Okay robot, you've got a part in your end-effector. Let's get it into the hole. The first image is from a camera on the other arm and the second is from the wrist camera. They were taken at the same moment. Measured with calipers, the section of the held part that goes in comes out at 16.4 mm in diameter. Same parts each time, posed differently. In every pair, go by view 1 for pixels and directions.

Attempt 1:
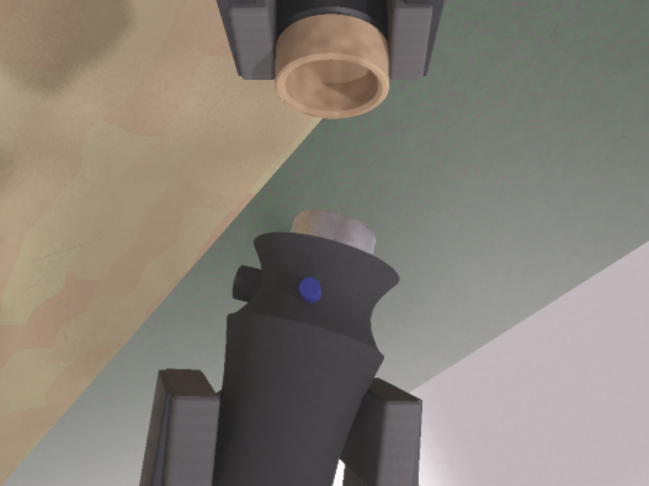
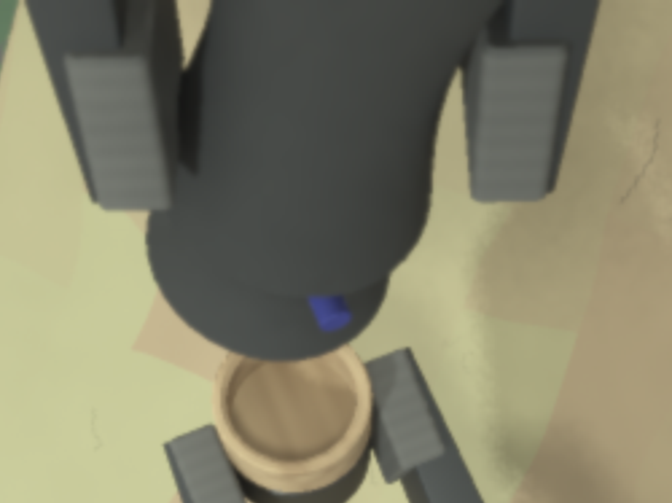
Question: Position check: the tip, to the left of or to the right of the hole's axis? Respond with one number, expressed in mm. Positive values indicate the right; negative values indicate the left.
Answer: 0.9
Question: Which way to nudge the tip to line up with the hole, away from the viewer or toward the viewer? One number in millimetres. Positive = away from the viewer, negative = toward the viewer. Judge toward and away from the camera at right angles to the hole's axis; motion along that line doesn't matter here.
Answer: -3.8
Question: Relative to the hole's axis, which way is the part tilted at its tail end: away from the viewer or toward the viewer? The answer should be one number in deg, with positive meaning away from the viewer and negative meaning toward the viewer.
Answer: -1.0
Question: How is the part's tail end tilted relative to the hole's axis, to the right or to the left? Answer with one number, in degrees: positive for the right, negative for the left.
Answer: -14.1
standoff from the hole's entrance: 27.6 mm

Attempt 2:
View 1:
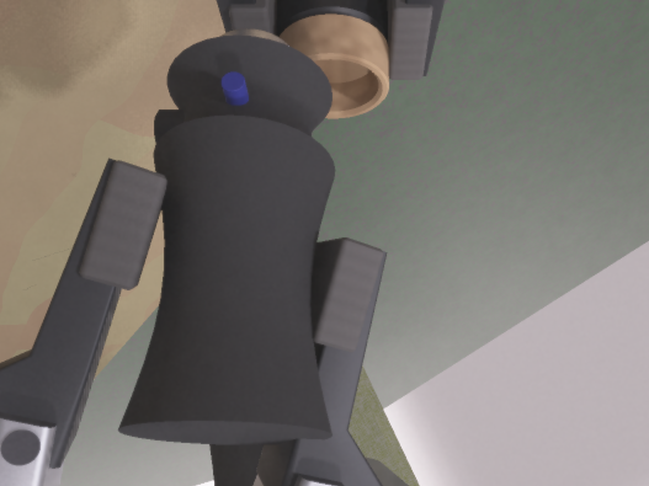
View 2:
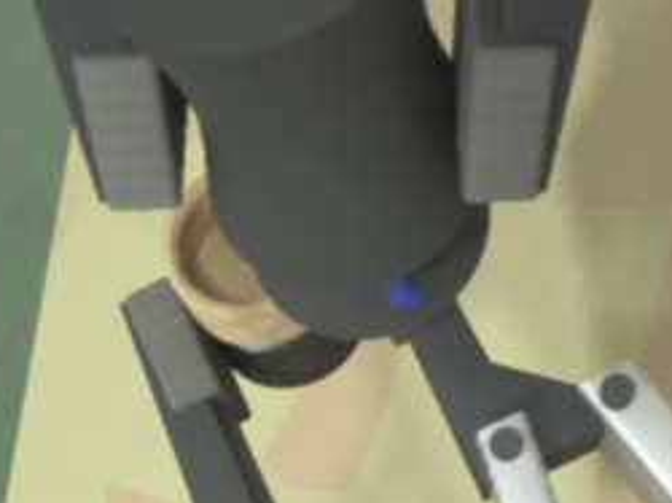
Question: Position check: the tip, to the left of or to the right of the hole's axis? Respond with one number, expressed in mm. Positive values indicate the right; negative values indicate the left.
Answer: -15.0
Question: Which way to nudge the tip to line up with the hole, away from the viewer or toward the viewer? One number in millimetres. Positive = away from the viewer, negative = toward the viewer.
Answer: 9.7
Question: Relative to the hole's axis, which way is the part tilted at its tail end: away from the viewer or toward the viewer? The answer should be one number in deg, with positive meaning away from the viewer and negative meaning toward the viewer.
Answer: -6.2
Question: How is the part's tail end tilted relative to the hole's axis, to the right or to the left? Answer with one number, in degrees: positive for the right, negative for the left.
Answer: -0.8
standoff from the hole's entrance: 1.0 mm

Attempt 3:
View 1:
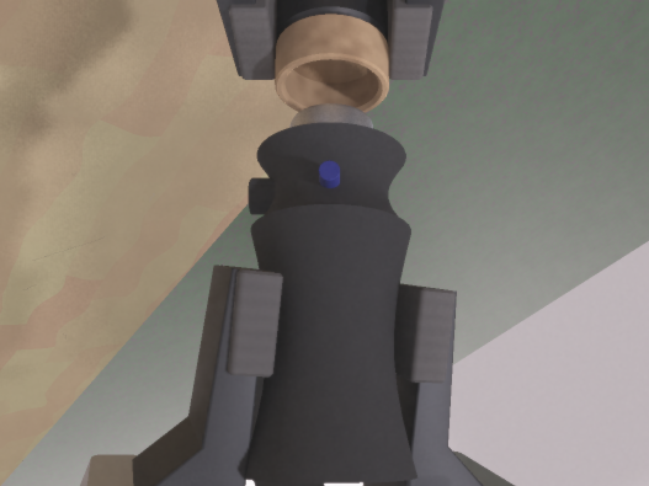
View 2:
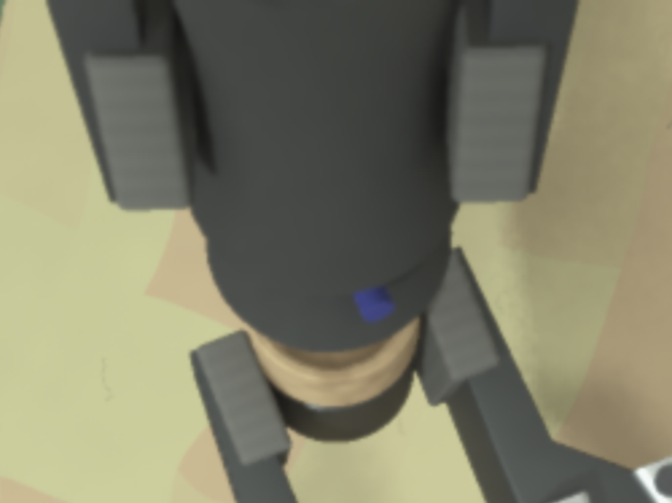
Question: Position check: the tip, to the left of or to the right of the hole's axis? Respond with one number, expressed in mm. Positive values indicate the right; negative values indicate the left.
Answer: 0.0
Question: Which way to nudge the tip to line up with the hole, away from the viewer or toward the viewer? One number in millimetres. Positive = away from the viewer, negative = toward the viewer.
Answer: 0.0
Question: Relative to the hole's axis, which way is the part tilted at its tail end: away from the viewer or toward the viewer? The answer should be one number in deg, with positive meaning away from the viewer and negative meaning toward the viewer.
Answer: 0.0
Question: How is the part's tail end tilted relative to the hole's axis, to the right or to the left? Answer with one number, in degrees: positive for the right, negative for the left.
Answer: 0.0
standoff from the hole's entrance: 7.6 mm
